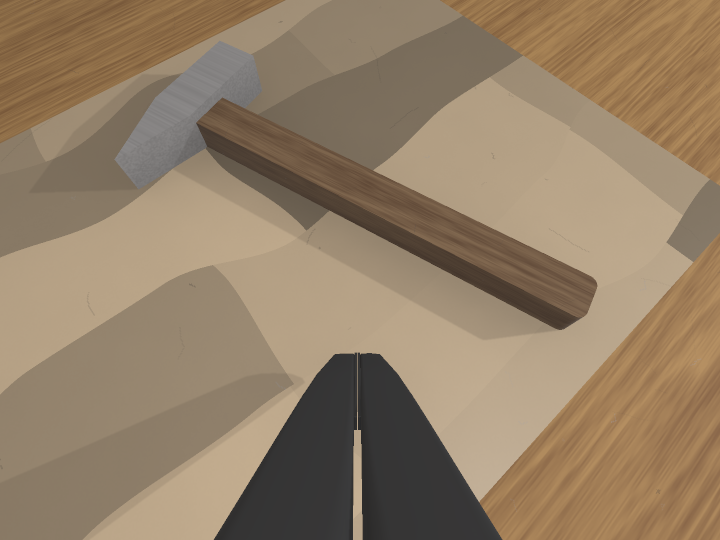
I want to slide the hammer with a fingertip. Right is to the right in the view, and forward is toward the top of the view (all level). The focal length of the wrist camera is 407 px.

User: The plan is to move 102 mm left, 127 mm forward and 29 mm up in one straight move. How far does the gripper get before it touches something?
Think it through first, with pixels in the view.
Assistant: Path of the gripper's tip: (357, 357) to (121, 49)
Height above the table: 14 mm to 42 mm
Nothing is in the way.
Answer: All the way
